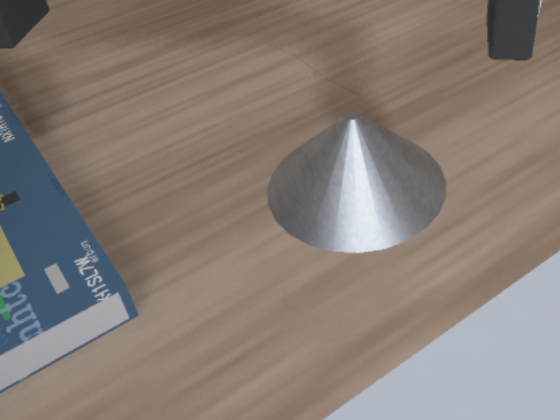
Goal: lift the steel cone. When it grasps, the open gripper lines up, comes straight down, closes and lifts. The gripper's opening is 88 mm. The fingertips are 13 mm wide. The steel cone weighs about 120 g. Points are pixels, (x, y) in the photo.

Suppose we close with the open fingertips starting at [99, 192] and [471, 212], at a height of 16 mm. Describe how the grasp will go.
The fingers miss it, and close on air.
